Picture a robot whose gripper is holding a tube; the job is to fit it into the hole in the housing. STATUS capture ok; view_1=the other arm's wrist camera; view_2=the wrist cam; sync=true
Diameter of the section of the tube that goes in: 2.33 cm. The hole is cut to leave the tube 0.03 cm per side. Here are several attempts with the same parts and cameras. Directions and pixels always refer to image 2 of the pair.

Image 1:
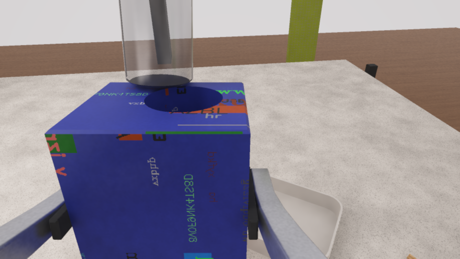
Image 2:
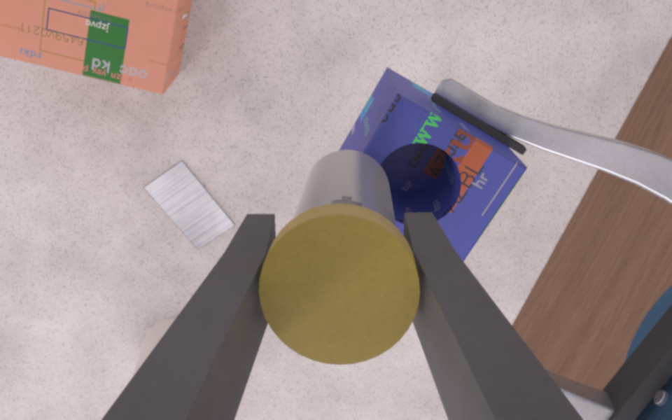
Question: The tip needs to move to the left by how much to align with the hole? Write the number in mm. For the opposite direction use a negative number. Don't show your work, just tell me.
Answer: -19
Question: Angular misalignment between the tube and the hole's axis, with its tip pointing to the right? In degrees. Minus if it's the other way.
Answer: 0
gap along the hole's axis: 1 mm

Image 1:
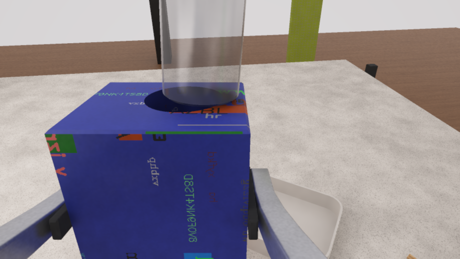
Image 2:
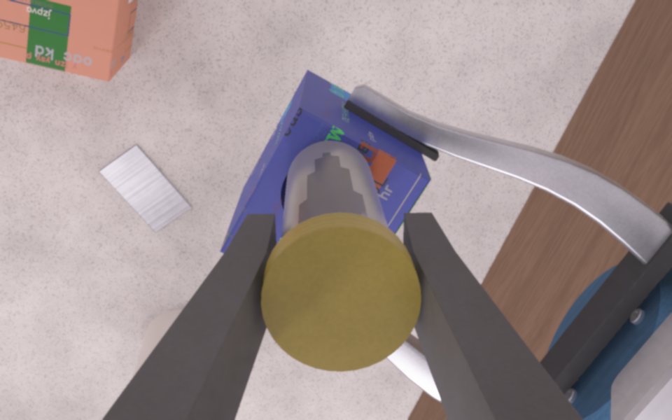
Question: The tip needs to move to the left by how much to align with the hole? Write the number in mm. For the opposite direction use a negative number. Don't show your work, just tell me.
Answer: 2
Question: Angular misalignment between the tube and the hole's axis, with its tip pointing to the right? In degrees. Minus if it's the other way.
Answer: -2
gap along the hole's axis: 1 mm
